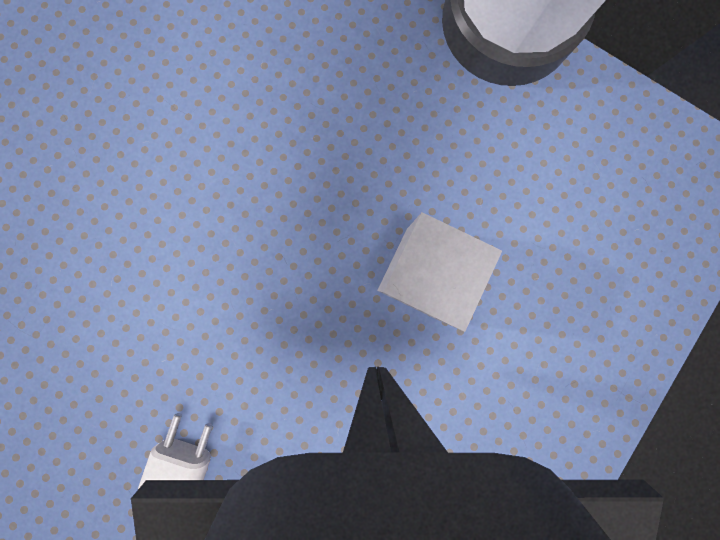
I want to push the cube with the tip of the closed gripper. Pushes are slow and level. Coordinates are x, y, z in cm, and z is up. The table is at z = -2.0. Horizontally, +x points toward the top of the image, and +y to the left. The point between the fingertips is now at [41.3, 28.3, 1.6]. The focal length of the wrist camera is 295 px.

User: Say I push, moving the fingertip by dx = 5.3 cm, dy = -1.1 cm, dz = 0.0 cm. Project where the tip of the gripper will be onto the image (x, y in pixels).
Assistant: [397, 265]

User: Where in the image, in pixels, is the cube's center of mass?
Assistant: [431, 273]

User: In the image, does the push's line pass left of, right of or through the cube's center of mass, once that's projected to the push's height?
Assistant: Left of it

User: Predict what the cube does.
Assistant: It slides, and turns clockwise by about 30° (seen from above).
